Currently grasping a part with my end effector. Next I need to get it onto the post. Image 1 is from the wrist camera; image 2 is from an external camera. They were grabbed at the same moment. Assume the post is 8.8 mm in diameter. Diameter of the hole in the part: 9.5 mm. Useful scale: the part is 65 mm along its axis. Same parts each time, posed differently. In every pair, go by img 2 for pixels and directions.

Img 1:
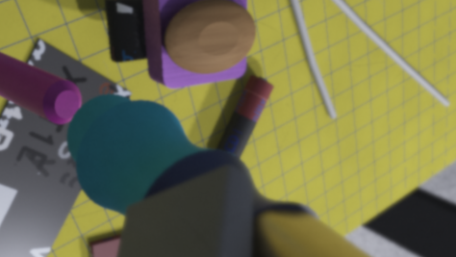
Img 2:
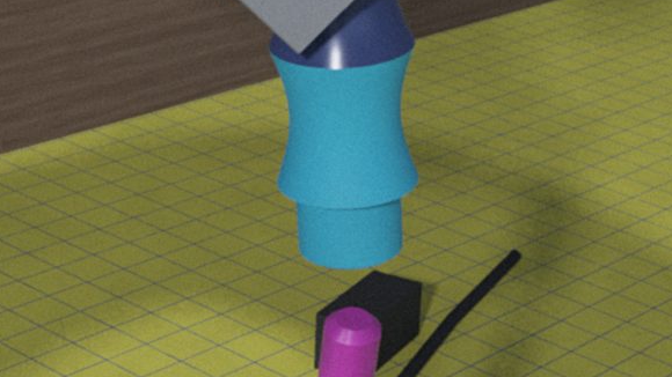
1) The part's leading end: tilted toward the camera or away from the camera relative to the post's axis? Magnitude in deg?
toward, 10.7 degrees

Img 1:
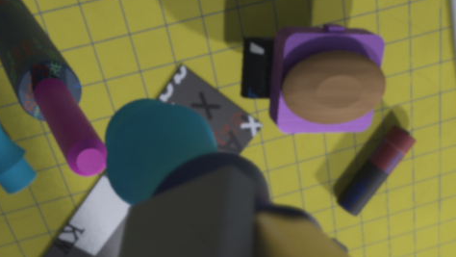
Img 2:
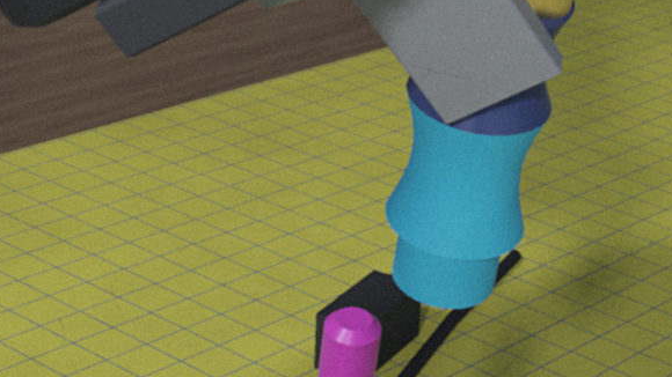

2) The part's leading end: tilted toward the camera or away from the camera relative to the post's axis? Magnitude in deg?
toward, 2.1 degrees

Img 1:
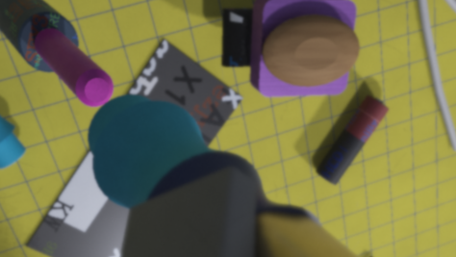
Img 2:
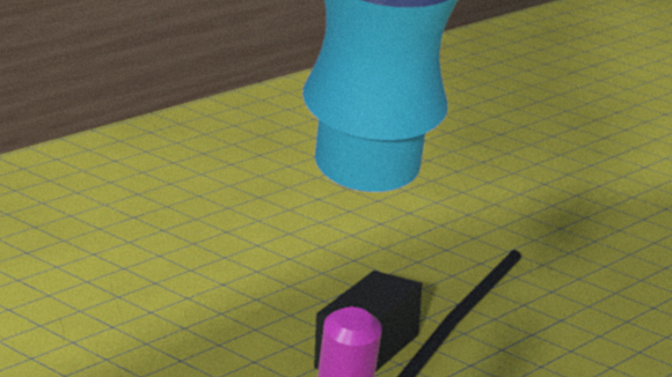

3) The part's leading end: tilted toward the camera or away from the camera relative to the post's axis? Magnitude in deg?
away, 0.3 degrees

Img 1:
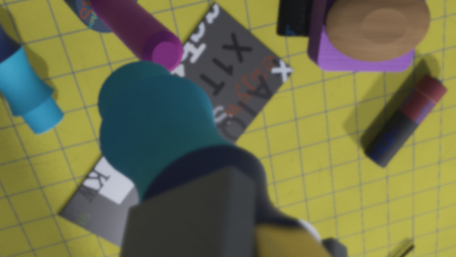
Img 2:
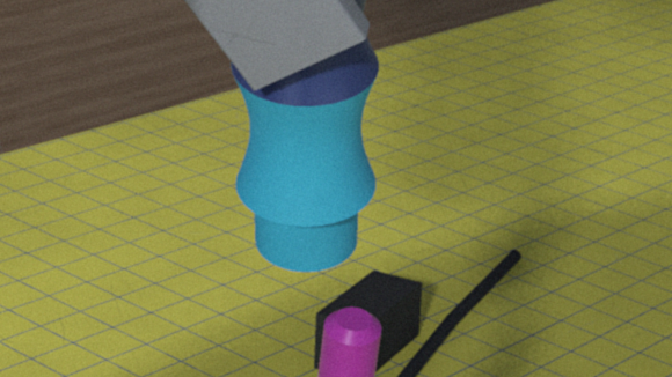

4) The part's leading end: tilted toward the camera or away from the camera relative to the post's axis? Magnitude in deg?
away, 2.5 degrees

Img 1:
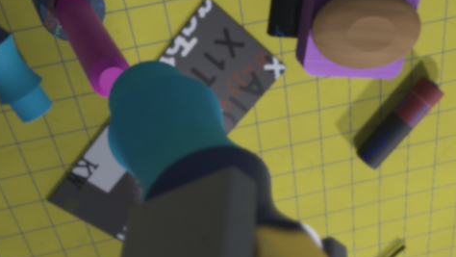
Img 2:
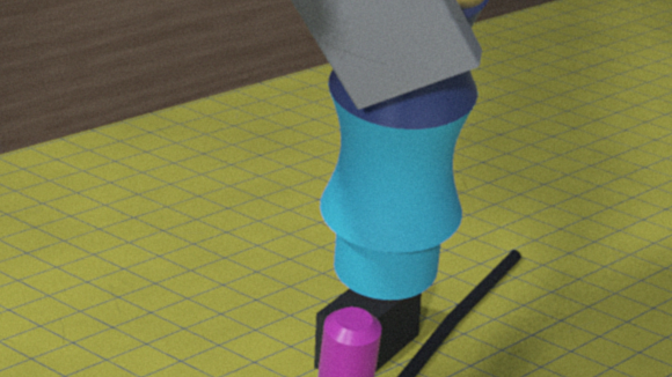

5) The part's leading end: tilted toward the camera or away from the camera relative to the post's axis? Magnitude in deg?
away, 0.9 degrees

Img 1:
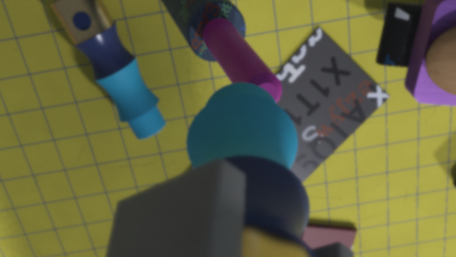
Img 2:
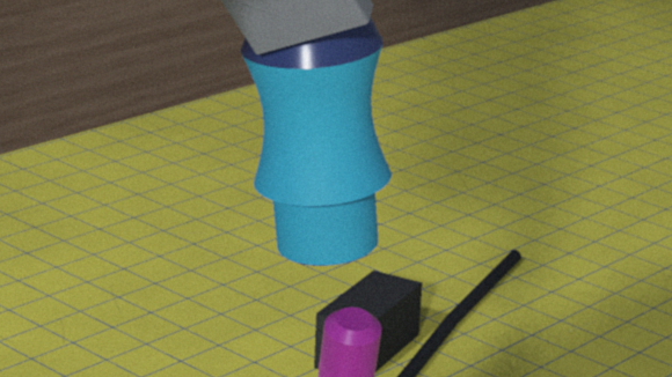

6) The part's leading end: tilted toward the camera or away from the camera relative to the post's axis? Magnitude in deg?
toward, 12.0 degrees
